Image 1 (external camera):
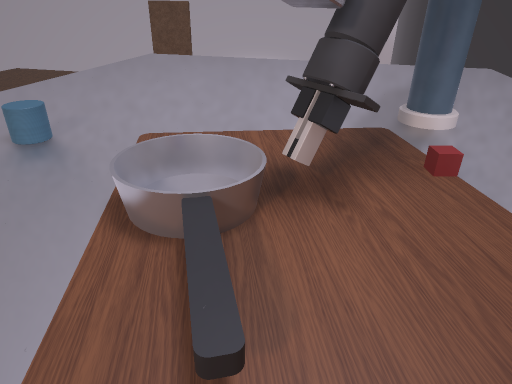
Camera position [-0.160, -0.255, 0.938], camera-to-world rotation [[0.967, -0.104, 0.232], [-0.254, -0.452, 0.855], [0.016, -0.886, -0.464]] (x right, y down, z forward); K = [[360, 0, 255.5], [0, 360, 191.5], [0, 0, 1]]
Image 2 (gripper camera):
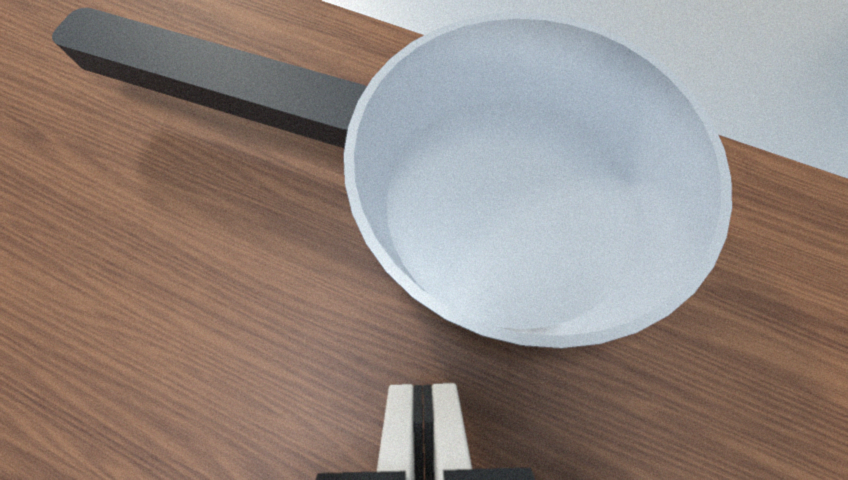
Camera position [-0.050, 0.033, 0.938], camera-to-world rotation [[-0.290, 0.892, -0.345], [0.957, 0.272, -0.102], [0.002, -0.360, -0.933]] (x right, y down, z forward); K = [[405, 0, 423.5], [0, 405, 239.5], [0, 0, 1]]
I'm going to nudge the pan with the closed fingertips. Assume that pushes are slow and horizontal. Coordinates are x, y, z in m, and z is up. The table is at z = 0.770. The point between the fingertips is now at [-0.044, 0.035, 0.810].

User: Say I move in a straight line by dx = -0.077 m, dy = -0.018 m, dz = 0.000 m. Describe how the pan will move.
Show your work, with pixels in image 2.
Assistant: The push goes from [423, 418] to [437, 180].
In image 2, it goes mostly up.
The center of mass is at [491, 182]. Projected to the push's height, it's at [501, 151].
The push's line passes left of the center of mass.
Pushing up, left of the center of mass, turns it clockwise.
Answer: It slides, and turns clockwise by about 15° (seen from above).

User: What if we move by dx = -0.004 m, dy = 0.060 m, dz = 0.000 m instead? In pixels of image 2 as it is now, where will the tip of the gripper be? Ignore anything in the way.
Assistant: [633, 472]

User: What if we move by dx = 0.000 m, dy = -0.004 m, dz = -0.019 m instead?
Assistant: [412, 411]

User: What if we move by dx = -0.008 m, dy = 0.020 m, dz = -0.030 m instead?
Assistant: [481, 408]

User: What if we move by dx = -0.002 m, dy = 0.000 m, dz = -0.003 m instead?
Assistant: [425, 411]

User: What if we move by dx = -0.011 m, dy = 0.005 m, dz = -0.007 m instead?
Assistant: [447, 384]
